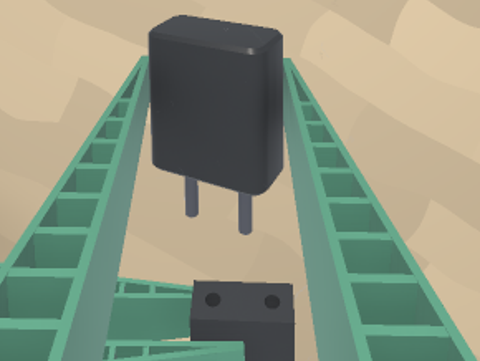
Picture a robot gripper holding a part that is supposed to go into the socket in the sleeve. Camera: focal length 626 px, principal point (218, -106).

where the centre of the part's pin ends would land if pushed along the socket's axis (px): (220, 288)
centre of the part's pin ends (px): (218, 222)
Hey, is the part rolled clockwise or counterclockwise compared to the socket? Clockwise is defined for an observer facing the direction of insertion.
clockwise
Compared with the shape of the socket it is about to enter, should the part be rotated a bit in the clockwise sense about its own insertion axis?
No
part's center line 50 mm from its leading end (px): (215, 71)
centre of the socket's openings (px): (242, 300)
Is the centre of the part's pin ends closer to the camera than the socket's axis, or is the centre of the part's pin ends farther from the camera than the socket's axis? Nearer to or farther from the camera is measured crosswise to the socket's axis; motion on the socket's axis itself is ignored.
farther
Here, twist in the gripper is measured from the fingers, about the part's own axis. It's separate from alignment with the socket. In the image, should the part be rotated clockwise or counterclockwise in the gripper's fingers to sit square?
counterclockwise
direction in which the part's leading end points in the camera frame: [0.02, 0.99, 0.13]
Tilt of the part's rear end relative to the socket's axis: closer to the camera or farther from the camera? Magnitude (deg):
farther, 10 degrees
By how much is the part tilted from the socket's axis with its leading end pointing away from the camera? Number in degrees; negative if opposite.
-10
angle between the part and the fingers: 95 degrees
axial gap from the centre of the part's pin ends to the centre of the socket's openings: 26.7 mm
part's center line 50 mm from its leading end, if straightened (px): (214, 85)
